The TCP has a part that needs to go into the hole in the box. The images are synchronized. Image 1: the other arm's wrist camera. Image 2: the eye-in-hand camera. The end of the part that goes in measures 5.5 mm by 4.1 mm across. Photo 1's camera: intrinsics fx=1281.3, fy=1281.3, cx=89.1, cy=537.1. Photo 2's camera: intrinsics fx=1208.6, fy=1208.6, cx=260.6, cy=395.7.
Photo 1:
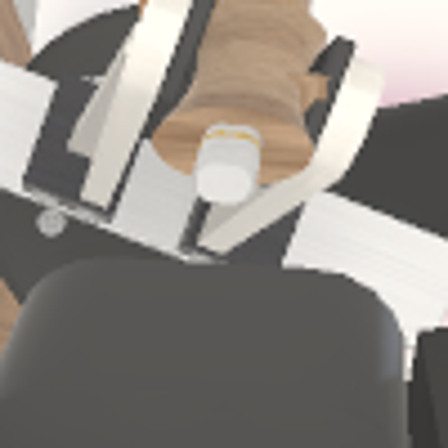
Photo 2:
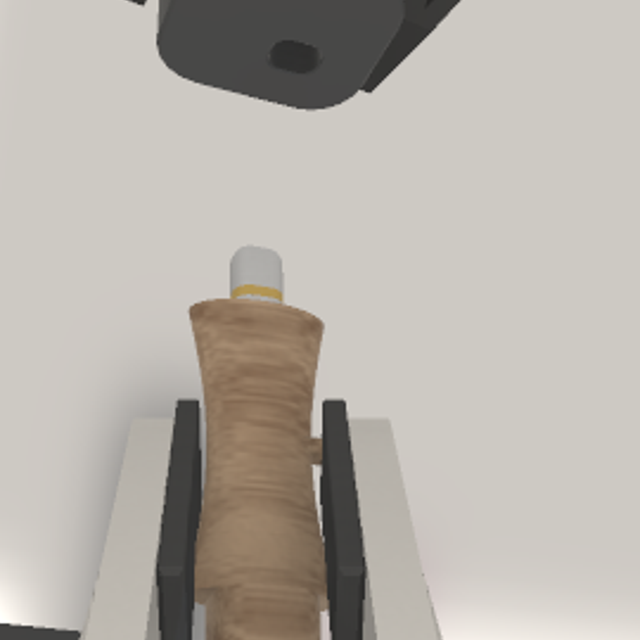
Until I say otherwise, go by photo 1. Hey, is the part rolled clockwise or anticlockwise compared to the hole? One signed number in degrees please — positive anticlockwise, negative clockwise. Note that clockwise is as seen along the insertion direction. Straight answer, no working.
2.6
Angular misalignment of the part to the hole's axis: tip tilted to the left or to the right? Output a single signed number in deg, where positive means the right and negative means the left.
-1.0
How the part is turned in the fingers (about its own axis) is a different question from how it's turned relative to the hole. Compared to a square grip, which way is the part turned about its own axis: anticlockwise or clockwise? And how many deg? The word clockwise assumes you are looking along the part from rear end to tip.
17.7° clockwise
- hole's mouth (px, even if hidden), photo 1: [254, 375]
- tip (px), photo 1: [223, 183]
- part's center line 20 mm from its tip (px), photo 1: [244, 98]
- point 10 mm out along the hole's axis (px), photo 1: [263, 304]
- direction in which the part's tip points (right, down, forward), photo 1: [-0.18, 0.63, -0.76]
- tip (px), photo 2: [256, 256]
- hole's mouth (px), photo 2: [294, 58]
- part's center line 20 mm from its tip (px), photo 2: [259, 421]
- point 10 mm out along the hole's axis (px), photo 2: [295, 122]
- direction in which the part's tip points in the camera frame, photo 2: [-0.02, -0.88, 0.47]
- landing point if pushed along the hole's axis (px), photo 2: [256, 50]
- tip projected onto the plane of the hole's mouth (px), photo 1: [185, 366]
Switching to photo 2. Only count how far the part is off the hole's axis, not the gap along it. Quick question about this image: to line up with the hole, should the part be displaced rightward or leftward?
It should be displaced rightward.
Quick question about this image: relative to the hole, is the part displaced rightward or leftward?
It's displaced leftward.
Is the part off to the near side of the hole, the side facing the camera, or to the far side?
near
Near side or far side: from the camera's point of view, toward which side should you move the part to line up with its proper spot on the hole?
Far side
